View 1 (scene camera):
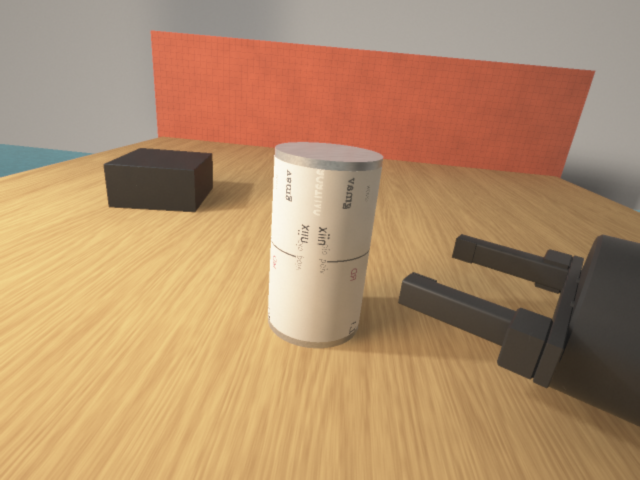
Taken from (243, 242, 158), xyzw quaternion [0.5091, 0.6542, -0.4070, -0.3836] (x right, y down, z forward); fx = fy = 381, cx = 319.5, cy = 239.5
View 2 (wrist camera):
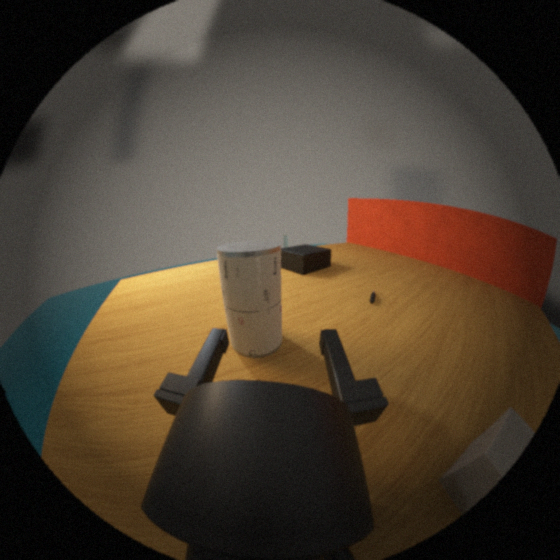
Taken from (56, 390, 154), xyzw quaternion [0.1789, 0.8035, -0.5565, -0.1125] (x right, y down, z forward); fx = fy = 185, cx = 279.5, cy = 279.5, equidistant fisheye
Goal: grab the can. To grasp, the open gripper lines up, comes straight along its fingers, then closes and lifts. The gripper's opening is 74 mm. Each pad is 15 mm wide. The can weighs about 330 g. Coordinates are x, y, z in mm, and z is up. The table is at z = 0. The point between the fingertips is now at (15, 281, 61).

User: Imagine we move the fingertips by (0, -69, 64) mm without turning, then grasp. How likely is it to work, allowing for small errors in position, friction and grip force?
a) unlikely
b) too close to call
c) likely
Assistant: c

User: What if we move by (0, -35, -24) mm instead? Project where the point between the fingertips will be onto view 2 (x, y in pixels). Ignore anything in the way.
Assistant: (260, 336)
